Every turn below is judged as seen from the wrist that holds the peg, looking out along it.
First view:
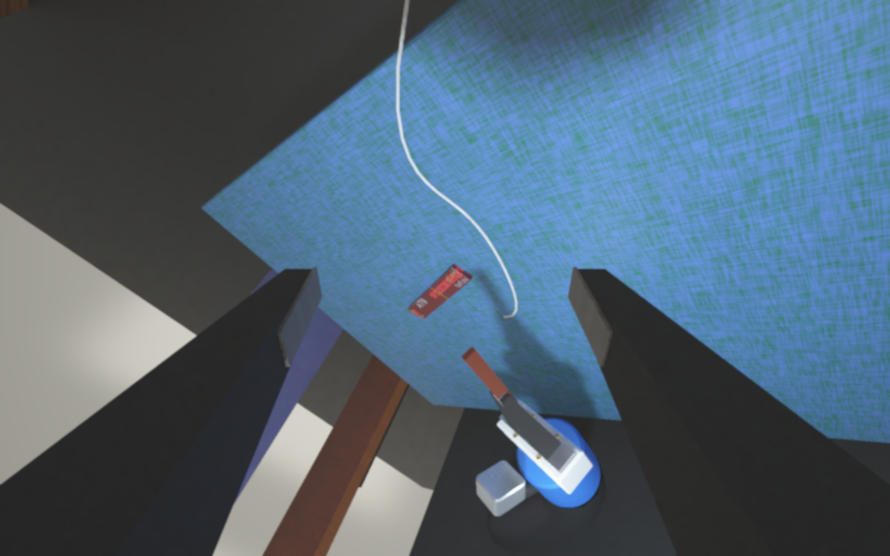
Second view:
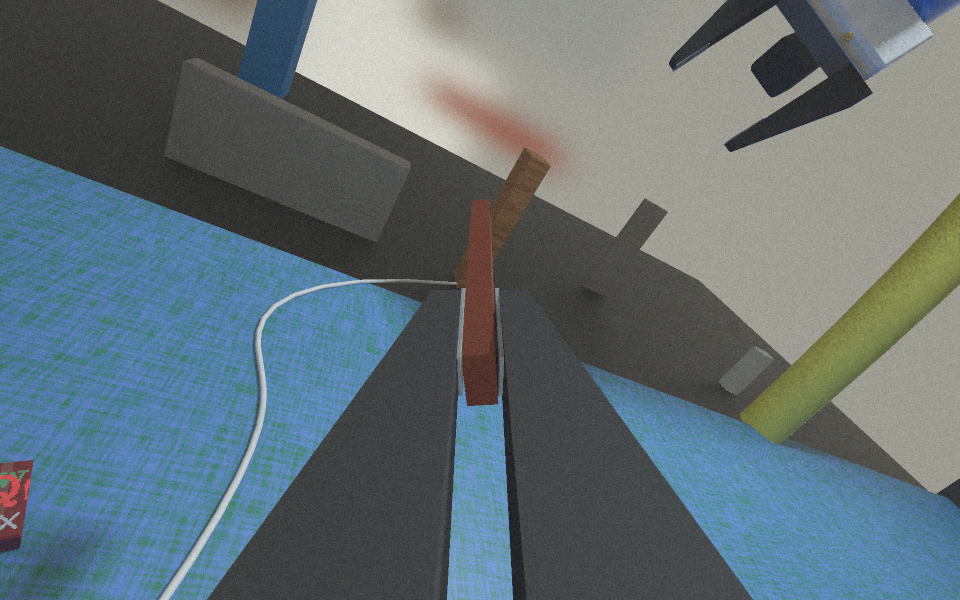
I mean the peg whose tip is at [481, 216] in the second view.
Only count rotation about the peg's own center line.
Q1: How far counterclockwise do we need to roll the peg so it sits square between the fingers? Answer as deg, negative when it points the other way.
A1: -4

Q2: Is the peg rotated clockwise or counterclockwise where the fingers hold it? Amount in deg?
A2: 4° counterclockwise

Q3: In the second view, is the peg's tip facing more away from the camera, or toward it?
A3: Away

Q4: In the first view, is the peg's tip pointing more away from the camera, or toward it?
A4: Toward
